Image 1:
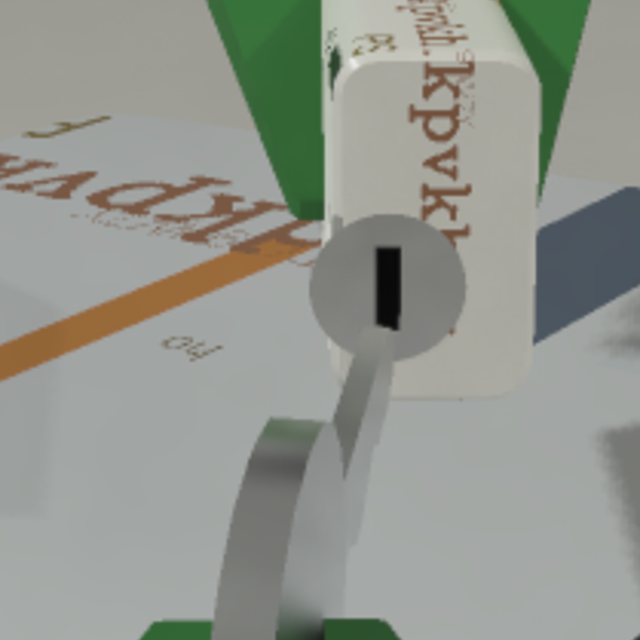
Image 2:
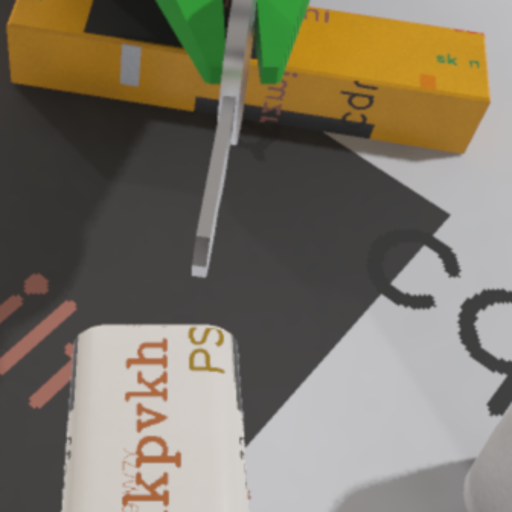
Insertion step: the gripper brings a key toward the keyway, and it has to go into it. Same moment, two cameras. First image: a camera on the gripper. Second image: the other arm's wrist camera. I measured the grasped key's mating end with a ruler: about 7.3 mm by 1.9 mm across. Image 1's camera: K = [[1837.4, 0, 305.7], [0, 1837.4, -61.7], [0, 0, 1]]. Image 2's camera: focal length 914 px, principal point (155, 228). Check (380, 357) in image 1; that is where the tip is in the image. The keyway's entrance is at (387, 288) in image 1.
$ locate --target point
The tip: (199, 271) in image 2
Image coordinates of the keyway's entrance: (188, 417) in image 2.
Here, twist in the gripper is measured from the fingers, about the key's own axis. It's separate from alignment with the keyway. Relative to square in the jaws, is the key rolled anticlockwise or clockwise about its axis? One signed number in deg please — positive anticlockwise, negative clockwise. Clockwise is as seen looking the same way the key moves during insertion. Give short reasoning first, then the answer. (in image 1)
Across its tip, its midline runs from (368, 356) to (393, 358)
Square in the fingers, that would run from (368, 356) to (393, 358)
So it's rolled about 0°
Answer: 0

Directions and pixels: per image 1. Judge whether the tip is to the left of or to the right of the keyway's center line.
Left

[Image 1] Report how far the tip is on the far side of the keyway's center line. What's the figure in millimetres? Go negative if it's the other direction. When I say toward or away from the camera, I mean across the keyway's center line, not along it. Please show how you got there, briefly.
Image 1: tip at (380, 357), keyway at (387, 288)
Image 2: tip at (199, 271), keyway at (188, 417)
Let g be the gap along the axis, d the offset away from image 1's camera, and s the offset to the right in image 1
s ≈ -1.4 mm
In image 1 it looks 4.9 mm out along the axis: 0.39 g + 0.92 d + 0.01 s = 4.9
In image 2 it looks 18.9 mm out along the axis: 0.88 g - 0.47 d + 0.09 s = 18.9
Solving: g = 20.0 mm, d = -3.1 mm
Answer: -3.1

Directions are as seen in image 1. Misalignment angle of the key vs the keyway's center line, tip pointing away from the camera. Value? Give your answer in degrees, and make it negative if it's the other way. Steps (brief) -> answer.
Tip at (380, 357)
30 mm back along its center line: (320, 566)
If it were straight, that would be at (411, 580)
The difference has a component of 22.7 px nearer to the camera
At about 15.71 px/mm, that's 22.7 / 15.71 = 1.4 mm
Its tail end leans asin(1.4 / 30) = 3° that way, so its tip points further from the camera
Answer: 3

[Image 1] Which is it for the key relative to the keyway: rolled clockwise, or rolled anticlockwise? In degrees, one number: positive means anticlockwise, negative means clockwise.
0

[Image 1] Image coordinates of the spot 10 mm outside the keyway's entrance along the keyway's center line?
(395, 337)

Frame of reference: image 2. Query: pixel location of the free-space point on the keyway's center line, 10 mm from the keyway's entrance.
(186, 347)

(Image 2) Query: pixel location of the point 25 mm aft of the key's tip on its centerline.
(223, 137)

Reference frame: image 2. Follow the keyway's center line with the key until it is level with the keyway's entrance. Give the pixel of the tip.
(204, 406)

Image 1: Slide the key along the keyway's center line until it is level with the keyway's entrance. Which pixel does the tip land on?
(366, 256)

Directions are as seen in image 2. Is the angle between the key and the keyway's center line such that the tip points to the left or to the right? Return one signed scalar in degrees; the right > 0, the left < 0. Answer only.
-10

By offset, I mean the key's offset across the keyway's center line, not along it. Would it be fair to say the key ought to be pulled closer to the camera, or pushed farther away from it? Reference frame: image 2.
pushed

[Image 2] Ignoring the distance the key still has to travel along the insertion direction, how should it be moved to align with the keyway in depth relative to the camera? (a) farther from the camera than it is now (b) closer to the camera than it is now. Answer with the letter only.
a
